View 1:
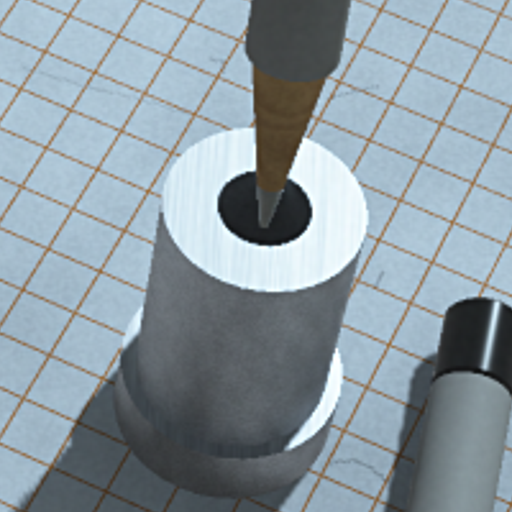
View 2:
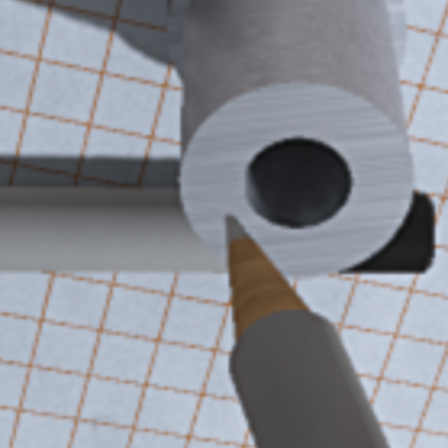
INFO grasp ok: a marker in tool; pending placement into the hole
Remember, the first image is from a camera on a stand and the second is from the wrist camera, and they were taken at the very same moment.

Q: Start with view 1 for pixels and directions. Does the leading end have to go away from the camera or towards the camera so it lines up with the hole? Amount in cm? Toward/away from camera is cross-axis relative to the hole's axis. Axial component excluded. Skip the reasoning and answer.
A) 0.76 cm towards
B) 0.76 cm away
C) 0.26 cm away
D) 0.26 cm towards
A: B

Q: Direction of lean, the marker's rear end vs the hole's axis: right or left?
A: left

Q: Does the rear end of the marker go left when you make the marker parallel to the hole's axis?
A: no

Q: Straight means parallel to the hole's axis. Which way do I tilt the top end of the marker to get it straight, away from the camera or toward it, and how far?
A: Toward the camera, 11 degrees

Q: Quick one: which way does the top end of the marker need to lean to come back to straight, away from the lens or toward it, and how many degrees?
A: Toward the lens, 11°
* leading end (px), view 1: (263, 224)
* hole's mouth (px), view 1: (264, 208)
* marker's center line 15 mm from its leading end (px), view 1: (279, 129)
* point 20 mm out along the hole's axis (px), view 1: (286, 106)
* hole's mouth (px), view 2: (298, 183)
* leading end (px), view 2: (229, 218)
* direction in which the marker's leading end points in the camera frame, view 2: [-0.35, -0.50, 0.79]
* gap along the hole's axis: 0.63 cm
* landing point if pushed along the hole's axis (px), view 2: (228, 186)
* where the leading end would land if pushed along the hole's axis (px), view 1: (257, 255)
